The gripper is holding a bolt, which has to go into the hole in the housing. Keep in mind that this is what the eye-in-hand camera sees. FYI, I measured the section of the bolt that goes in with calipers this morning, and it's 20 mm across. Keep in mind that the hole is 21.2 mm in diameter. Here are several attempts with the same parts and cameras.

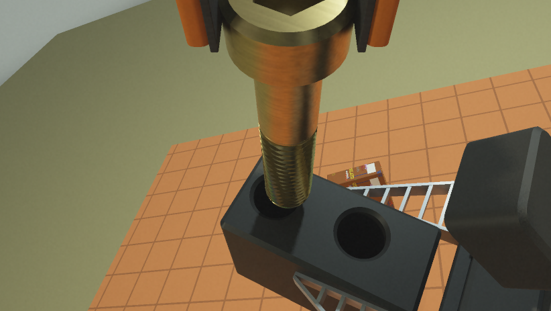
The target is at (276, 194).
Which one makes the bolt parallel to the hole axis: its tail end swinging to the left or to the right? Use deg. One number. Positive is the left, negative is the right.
0.0
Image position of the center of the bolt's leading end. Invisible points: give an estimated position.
(288, 188)
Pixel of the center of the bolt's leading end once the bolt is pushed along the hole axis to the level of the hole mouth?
(288, 194)

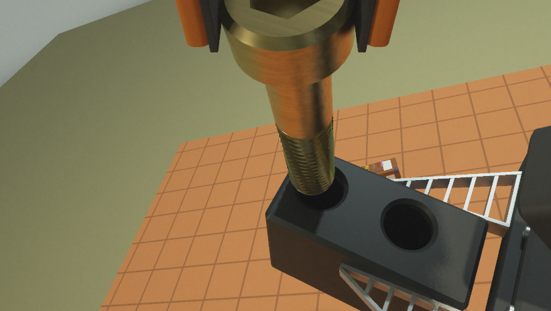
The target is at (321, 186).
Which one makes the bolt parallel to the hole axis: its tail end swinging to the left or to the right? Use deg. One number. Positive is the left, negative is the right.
-5.0
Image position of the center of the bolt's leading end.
(312, 175)
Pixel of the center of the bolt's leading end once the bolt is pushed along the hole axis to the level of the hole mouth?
(311, 179)

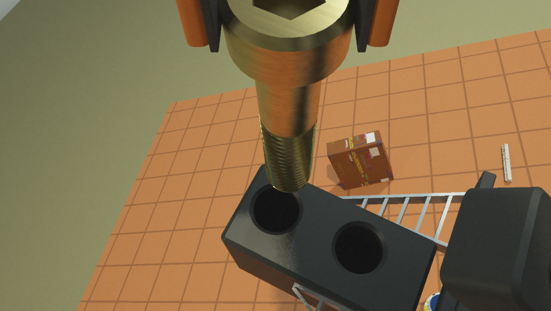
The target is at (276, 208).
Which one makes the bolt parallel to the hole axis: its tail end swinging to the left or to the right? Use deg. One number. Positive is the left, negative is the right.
0.0
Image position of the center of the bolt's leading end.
(288, 172)
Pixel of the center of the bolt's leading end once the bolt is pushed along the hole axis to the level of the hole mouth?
(288, 181)

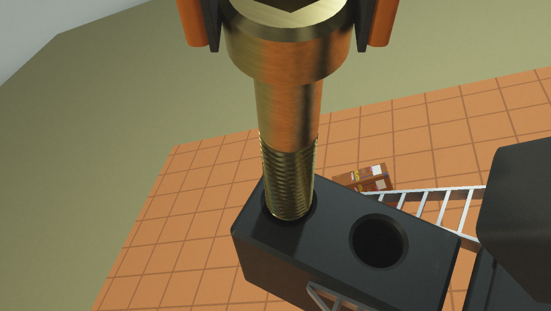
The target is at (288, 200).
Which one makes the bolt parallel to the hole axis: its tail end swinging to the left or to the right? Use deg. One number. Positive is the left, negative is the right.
0.0
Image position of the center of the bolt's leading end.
(288, 200)
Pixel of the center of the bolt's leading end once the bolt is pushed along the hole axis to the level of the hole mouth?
(288, 200)

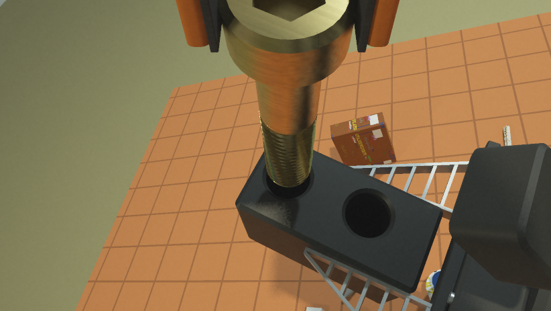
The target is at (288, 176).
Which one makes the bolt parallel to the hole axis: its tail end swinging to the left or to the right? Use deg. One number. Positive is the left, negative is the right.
0.0
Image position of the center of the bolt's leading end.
(288, 167)
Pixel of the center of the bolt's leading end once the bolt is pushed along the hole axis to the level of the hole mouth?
(288, 176)

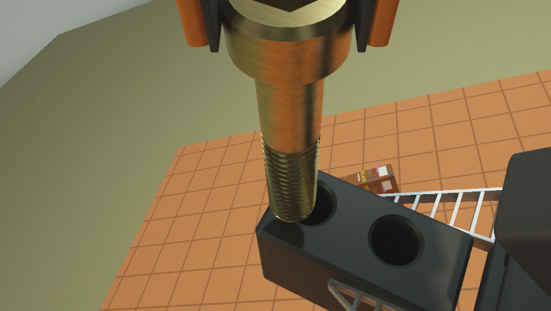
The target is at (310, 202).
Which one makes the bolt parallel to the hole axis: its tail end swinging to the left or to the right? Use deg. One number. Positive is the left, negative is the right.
-0.8
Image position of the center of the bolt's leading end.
(292, 202)
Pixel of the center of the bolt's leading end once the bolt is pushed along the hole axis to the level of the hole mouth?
(292, 211)

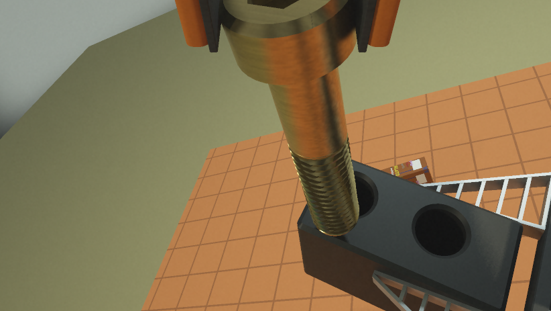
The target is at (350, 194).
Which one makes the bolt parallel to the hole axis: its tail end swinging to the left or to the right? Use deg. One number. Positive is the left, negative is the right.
-7.5
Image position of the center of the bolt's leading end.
(335, 215)
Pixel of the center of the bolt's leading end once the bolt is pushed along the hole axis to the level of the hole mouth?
(335, 223)

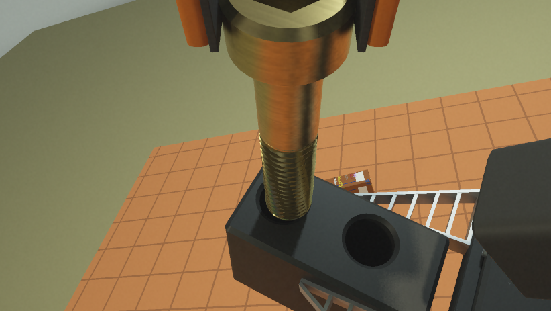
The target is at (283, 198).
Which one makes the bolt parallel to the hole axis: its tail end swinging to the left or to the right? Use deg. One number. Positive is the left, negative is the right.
-3.3
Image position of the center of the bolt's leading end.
(288, 200)
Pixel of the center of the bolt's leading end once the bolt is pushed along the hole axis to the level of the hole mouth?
(288, 203)
